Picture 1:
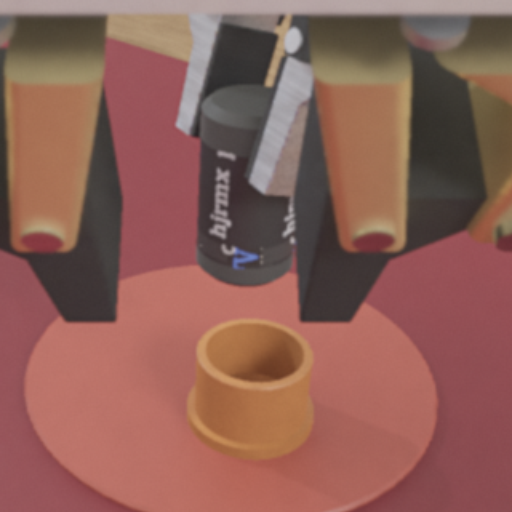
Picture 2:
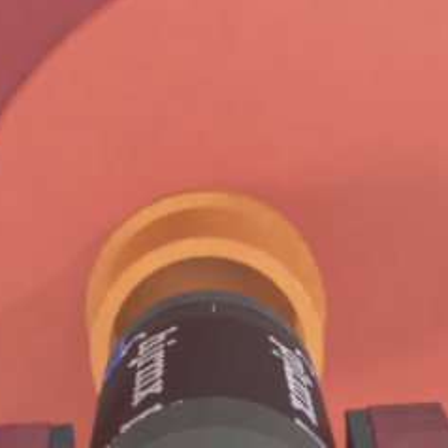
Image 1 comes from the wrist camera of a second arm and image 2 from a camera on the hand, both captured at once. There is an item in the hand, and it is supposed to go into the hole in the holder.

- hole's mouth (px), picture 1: (254, 351)
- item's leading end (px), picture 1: (243, 265)
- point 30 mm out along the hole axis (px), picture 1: (263, 250)
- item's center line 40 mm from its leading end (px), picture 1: (255, 106)
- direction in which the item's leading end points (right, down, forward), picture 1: [-0.04, 0.85, 0.52]
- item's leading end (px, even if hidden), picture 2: (209, 390)
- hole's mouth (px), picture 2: (207, 354)
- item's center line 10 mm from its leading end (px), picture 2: (210, 425)
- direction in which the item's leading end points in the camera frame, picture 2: [0.02, -0.06, 1.00]
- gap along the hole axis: 27.0 mm
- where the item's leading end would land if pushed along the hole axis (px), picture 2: (206, 314)
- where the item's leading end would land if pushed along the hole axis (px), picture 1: (237, 356)
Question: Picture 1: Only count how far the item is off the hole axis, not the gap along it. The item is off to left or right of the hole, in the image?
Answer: Left
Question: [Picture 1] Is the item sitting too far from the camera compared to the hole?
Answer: No
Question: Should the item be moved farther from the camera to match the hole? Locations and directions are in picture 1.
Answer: Yes
